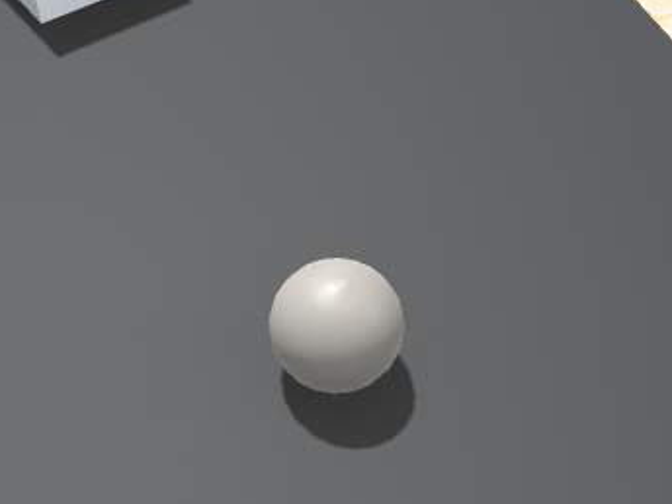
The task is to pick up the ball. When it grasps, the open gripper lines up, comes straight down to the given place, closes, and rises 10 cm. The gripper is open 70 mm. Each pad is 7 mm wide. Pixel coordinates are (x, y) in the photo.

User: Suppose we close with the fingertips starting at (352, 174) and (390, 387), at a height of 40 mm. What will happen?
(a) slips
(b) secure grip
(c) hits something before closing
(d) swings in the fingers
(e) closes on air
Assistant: e
